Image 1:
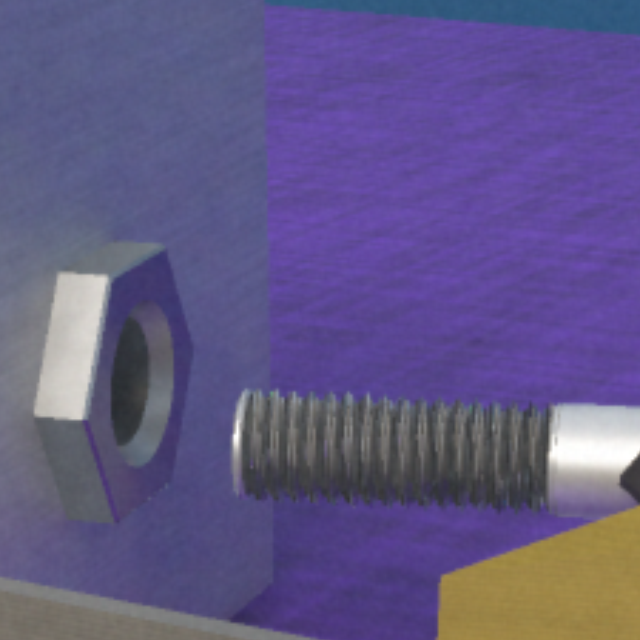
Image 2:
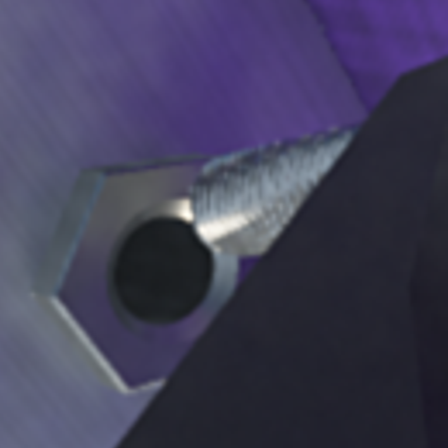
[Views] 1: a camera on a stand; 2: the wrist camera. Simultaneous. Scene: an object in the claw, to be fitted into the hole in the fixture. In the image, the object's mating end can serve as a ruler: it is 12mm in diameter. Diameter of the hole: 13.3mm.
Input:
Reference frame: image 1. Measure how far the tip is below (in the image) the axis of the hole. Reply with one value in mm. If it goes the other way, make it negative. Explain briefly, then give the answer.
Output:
Tip at [241, 444], hole at [142, 383]
Gap along the axis ≈ 8.7 mm
Pushed straight in, it lands at [163, 437]
Its miss has a component of 52.2 px toward the bottom of the picture
Scale that way ≈ 9.68 px/mm
Offset = 52.2 / 9.68 = 5.4 mm
Answer: 5.4

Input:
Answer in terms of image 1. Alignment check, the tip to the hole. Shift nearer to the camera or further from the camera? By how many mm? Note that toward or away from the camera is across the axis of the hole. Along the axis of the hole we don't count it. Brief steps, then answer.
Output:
Image 1: tip at [241, 444], hole at [142, 383]
Image 2: tip at [235, 204], hole at [174, 272]
Let g be the gap along the axis, d the offset away from image 1's camera, and s the offset downward in image 1
s ≈ 5.4 mm
In image 1 it looks 10.7 mm out along the axis: 0.93 g + 0.37 d = 10.7
In image 2 it looks -8.9 mm across the axis (down is positive): -0.81 d - 0.59 s = -8.9
Solving: g = 8.7 mm, d = 7.1 mm
Answer: 7.1 mm nearer

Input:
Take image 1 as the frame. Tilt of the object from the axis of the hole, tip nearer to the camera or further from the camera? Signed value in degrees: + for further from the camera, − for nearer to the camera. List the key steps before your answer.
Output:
If it were straight, the object would be seen about 70° from end-on
It's seen about 80° from end-on
Its back end leans 80 - 70 = 10° further from the camera, so its tip points nearer to the camera
Answer: -10

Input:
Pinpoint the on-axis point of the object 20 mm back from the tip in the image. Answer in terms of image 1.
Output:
[431, 453]

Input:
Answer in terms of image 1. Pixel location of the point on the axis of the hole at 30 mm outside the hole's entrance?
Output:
[420, 406]

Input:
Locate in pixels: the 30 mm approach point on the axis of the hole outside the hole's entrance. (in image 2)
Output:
[329, 307]

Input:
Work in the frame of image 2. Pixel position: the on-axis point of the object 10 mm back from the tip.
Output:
[278, 198]

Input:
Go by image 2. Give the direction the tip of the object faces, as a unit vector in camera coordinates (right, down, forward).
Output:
[-0.63, 0.09, 0.77]

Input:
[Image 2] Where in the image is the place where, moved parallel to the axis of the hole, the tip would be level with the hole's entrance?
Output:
[195, 199]

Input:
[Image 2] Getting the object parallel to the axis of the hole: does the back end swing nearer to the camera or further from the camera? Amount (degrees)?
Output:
7 deg further

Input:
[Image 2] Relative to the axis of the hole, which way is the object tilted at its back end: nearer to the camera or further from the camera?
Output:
nearer

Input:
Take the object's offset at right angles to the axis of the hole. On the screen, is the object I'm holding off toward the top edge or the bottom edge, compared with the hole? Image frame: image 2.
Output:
top

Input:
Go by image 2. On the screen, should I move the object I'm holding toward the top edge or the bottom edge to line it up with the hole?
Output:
bottom
